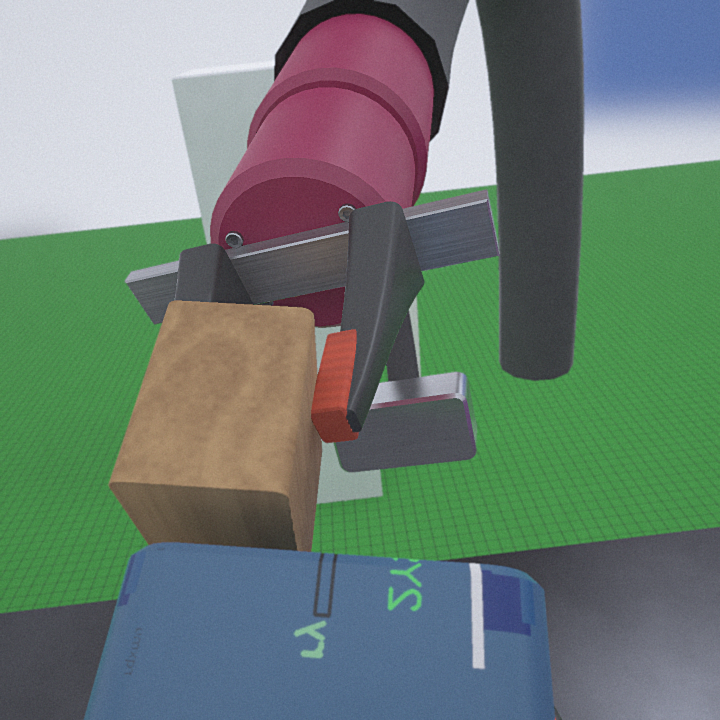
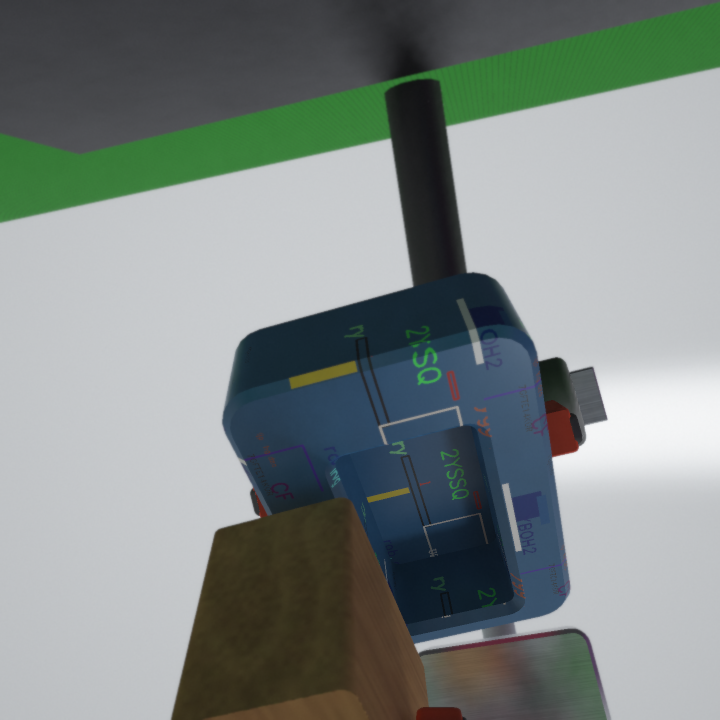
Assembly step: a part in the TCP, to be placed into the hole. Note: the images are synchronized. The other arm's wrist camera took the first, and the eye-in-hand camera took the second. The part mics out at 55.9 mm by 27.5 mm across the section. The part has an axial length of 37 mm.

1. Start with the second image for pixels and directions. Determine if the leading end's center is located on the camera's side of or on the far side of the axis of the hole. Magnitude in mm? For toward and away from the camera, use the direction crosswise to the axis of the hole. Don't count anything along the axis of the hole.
6.4 mm to the far side
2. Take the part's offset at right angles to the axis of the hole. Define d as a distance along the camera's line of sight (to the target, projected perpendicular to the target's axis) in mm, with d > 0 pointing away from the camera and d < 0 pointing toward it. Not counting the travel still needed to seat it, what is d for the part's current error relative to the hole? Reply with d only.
6.4
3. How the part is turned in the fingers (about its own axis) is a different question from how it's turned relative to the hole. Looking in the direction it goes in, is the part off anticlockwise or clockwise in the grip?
anticlockwise
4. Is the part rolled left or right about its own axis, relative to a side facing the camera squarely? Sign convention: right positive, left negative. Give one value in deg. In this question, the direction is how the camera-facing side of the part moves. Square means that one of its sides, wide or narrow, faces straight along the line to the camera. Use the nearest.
-19.9
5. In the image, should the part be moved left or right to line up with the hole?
Right
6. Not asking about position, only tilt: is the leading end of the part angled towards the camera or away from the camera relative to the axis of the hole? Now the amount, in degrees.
3.1° away
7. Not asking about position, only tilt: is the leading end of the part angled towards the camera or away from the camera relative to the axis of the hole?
away
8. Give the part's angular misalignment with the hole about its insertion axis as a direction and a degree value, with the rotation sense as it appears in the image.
anticlockwise 2.0 deg
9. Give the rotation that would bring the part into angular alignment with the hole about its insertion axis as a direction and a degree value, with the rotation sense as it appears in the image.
clockwise 2.0 deg
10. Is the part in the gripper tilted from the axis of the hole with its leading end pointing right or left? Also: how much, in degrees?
1.6° right
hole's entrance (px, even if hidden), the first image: [353, 611]
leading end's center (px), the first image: [224, 553]
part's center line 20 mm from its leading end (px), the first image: [243, 457]
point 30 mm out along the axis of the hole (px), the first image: [365, 457]
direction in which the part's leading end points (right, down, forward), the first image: [-0.06, 0.79, -0.61]
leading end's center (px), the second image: [328, 607]
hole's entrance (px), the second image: [434, 544]
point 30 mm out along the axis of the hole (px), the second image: [462, 682]
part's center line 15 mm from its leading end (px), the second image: [326, 675]
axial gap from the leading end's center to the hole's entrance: 8.0 mm
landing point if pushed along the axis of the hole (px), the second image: [327, 575]
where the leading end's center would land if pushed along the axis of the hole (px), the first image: [215, 598]
